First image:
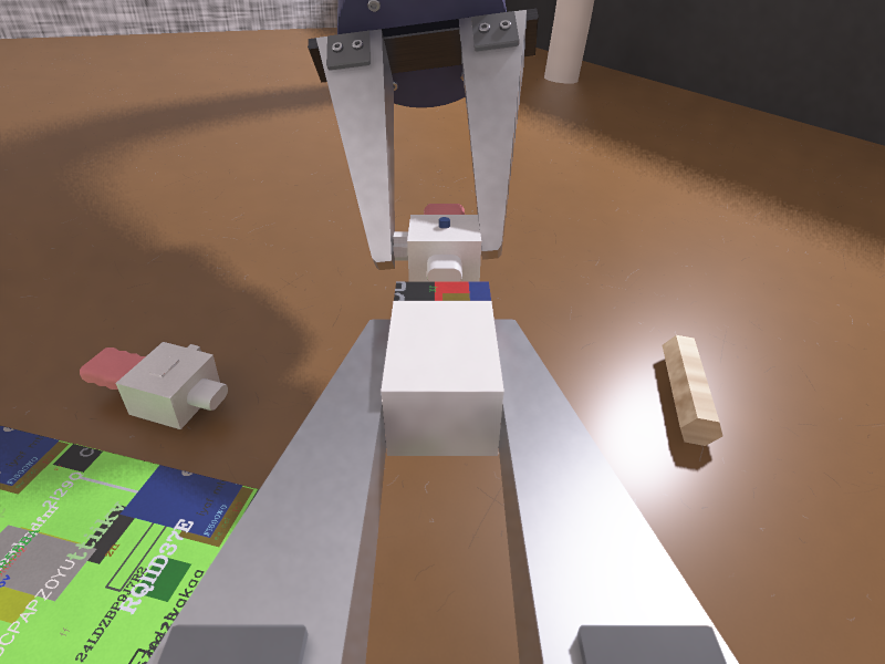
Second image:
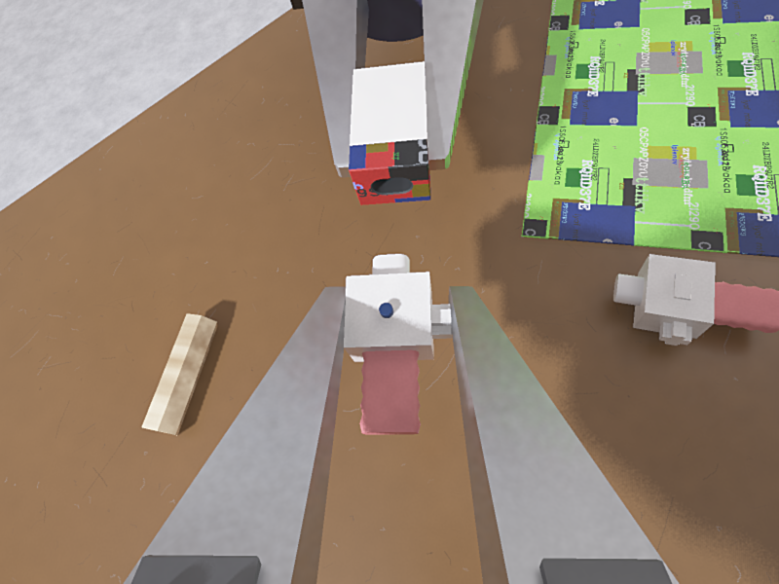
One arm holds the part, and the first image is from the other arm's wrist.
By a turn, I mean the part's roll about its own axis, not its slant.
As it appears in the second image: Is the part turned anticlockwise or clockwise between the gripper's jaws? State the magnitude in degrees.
Anticlockwise, 7 deg

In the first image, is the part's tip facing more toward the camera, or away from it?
Toward

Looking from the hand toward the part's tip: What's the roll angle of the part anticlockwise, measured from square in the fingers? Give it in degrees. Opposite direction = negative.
7

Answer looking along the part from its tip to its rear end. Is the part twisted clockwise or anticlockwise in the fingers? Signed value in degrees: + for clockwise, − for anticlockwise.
7
